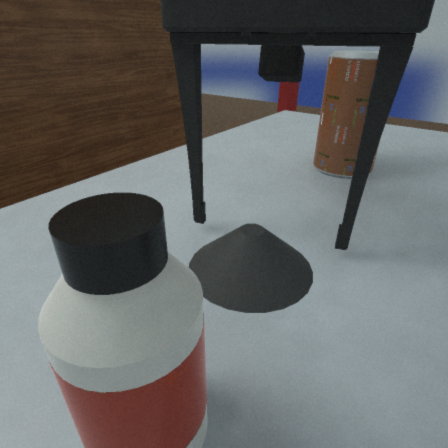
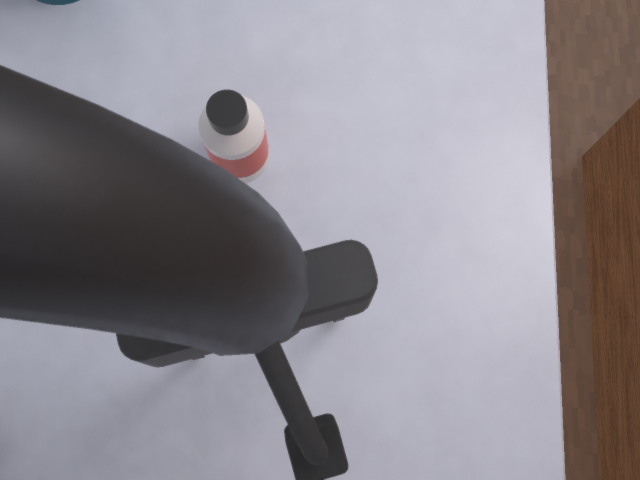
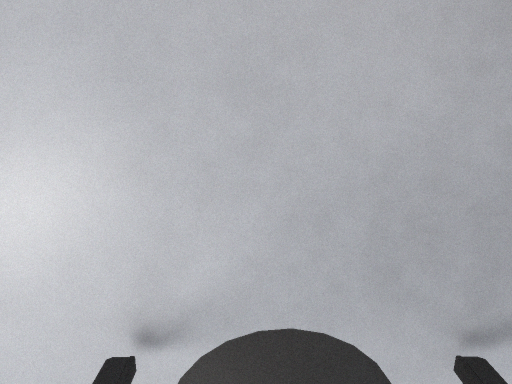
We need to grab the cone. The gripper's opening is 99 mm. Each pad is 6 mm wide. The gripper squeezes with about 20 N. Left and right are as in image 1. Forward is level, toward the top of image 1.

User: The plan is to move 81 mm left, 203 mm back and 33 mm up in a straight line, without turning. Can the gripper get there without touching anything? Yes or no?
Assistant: Yes
